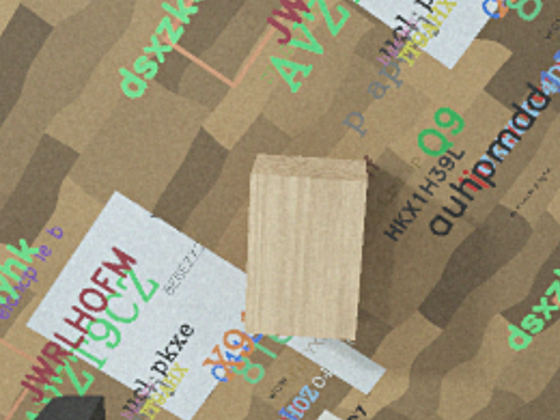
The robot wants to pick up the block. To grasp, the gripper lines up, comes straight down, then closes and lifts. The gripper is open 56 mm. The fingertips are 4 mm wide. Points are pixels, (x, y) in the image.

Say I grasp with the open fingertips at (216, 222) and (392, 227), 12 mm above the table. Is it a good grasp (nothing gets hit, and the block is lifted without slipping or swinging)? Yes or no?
Yes
